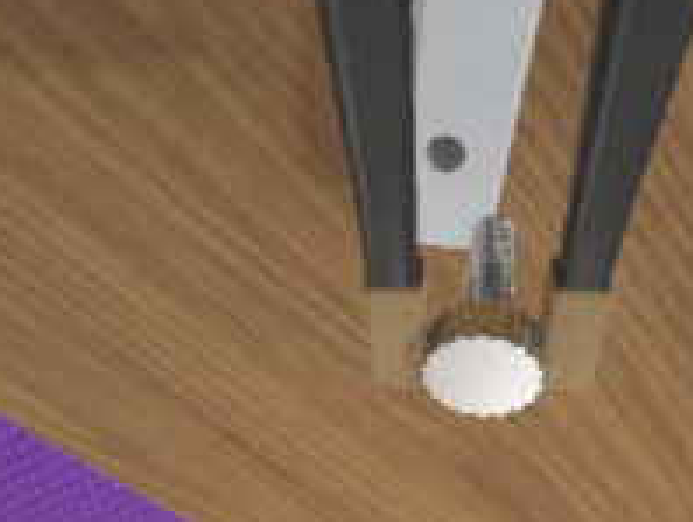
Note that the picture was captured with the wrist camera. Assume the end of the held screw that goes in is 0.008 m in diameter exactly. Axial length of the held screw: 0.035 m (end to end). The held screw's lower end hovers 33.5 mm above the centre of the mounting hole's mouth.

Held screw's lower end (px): (493, 231)
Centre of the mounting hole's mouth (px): (445, 154)
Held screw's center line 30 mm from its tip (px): (484, 355)
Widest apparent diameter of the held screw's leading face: 42 px
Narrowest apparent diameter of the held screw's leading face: 34 px
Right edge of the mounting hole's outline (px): (466, 154)
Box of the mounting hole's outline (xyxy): [425, 135, 466, 172]
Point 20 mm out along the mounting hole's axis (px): (443, 216)
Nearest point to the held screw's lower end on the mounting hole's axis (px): (442, 262)
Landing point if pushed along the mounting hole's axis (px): (491, 123)

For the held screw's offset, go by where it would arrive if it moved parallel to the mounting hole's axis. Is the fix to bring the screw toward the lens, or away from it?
Away from the lens, 7.3 mm.

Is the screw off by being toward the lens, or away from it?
Toward the lens, 7.3 mm.

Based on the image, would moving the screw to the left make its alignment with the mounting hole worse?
No
